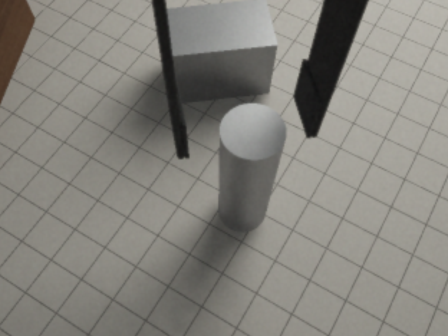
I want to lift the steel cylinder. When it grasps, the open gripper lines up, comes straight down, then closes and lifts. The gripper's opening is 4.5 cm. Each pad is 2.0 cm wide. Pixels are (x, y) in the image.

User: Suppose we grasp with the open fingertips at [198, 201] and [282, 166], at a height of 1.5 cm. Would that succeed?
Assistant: Yes
